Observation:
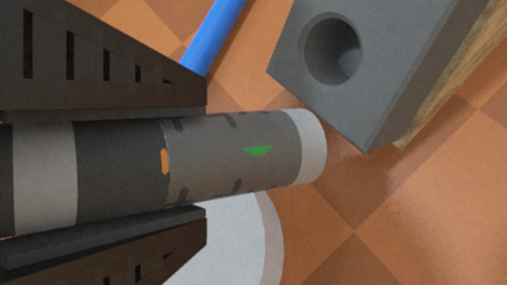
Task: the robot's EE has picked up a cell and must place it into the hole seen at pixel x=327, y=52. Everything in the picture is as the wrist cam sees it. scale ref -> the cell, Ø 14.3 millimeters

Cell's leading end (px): (303, 145)
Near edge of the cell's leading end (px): (328, 143)
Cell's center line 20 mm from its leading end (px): (208, 156)
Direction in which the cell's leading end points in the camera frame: [0.84, -0.02, 0.55]
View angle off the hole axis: 35 deg

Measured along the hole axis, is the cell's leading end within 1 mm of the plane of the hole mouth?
No
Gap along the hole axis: 14.8 mm
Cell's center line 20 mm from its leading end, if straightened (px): (224, 170)
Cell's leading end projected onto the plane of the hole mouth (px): (345, 131)

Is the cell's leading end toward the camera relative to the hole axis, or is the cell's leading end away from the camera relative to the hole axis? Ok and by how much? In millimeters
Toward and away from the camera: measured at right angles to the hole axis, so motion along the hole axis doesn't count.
Toward, 0.8 mm

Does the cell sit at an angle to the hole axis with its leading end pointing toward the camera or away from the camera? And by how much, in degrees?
Toward, 13 deg

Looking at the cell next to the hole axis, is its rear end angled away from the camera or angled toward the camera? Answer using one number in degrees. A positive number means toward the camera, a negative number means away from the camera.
-13

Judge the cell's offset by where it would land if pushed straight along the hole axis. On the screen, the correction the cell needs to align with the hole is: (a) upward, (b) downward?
(a) upward

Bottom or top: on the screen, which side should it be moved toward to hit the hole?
top

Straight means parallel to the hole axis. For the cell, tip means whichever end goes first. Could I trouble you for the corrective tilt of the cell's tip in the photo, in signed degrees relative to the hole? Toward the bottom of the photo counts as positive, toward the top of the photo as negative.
-7°

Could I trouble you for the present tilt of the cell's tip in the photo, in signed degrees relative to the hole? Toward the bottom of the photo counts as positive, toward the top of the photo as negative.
+7°
